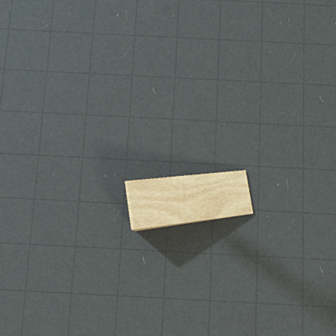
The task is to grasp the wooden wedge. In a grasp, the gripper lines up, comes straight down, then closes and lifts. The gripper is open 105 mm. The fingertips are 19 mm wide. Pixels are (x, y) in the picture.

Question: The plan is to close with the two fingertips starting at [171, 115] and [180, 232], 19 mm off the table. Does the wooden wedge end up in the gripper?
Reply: Yes
